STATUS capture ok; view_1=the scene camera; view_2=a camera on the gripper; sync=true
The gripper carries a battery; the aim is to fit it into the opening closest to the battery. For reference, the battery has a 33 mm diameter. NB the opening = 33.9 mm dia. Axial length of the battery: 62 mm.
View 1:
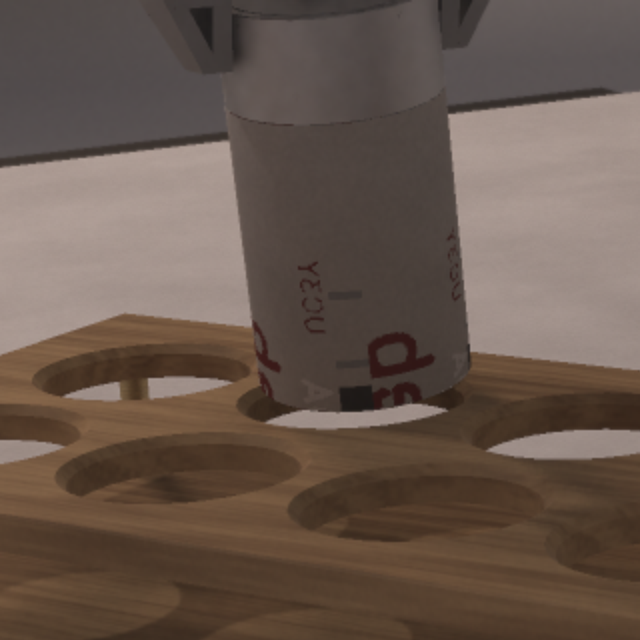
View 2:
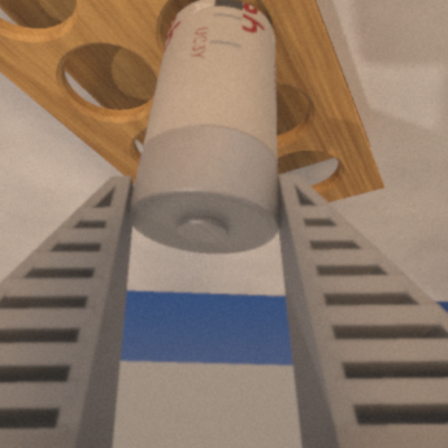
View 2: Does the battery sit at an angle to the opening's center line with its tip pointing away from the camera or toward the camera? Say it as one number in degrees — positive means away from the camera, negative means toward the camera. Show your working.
If it were straight, the battery would be seen about 35° from end-on
It's seen about 40° from end-on
Its back end leans 40 - 35 = 5° away from the camera, so its tip points toward the camera
So: -5
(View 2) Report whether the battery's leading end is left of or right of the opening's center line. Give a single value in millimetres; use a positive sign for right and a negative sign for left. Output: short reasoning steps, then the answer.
Tip at (220,43), opening at (214,37)
Gap along the axis ≈ 3.4 mm
Pushed straight in, it lands at (220,37)
Its miss has a component of 6.5 px right
Scale that way ≈ 3.19 px/mm
Offset = 6.5 / 3.19 = 2.0 mm
So: +2.0
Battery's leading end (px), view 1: (365,373)
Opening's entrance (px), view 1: (355,396)
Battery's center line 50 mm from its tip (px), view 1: (331,60)
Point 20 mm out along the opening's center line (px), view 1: (346,270)
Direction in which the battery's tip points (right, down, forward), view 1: [0.07, 0.91, 0.41]
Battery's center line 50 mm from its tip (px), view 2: (206,184)
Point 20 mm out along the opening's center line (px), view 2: (214,78)
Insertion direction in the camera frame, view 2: [0.01, -0.76, 0.65]
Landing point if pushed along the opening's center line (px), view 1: (367,394)
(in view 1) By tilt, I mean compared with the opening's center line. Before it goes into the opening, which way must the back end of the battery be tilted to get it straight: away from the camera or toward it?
The back end must be tilted 7° away from the camera.
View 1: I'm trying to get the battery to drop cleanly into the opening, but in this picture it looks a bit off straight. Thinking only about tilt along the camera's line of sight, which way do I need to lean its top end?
Away from the camera
